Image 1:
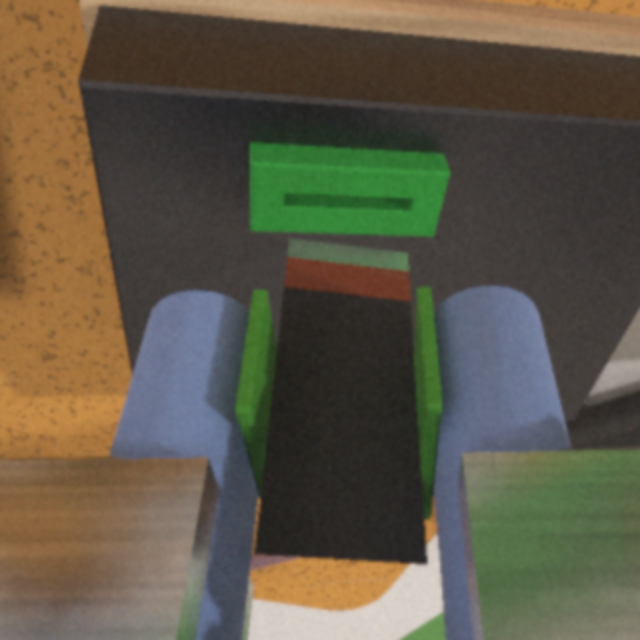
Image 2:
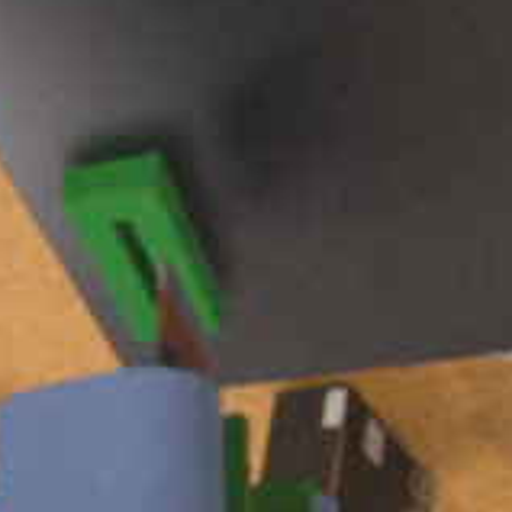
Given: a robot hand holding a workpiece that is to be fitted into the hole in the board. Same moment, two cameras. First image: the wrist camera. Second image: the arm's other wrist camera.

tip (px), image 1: (348, 248)
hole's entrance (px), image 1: (349, 203)
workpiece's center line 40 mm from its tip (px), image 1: (343, 489)
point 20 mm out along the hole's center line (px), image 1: (367, 300)
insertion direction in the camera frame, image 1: [-0.14, -0.76, 0.64]
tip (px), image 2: (183, 294)
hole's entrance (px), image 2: (146, 272)
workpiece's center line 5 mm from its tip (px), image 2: (183, 333)
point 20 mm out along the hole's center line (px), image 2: (135, 419)
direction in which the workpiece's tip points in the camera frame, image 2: [0.00, -0.87, 0.49]
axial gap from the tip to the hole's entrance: 4.1 mm
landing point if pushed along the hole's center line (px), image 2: (184, 266)
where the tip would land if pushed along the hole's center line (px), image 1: (345, 230)

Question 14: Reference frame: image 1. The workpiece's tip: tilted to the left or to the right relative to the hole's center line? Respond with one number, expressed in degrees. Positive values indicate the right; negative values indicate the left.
7.1

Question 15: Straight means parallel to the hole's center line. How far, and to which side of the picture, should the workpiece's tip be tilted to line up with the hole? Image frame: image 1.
7.1° to the left

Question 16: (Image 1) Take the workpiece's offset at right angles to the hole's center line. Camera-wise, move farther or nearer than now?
Nearer

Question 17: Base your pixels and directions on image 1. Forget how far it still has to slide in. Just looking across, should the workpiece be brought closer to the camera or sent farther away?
closer

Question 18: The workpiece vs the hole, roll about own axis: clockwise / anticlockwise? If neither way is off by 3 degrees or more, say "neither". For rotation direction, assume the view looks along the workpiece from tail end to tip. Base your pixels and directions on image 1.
neither

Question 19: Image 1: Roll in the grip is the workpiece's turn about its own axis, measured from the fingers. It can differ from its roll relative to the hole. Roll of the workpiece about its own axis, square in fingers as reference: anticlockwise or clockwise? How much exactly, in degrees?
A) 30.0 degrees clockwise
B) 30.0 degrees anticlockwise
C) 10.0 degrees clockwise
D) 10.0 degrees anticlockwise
C

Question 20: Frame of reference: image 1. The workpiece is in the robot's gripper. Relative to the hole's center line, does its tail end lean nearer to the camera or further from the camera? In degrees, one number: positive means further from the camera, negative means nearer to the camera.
-1.6

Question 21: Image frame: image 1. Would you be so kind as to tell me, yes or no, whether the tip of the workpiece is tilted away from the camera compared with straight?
Yes

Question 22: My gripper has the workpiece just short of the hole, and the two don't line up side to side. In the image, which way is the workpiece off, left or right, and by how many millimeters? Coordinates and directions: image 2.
Right, 4.4 mm

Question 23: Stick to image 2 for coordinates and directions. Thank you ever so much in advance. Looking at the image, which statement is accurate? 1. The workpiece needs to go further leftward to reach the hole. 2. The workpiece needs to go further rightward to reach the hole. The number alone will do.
1
